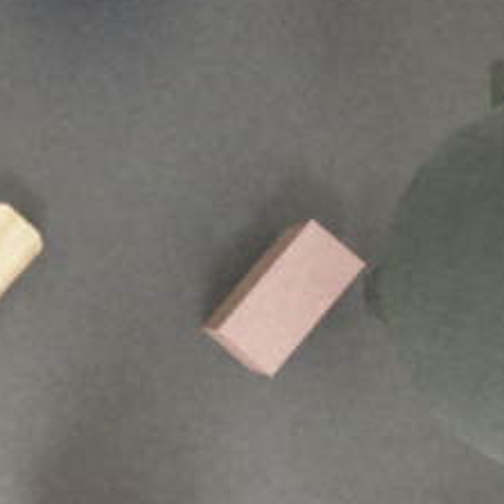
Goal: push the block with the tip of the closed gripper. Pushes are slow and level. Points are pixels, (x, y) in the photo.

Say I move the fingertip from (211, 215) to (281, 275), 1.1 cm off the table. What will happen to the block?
It slides, and turns clockwise by about 30° (seen from above).
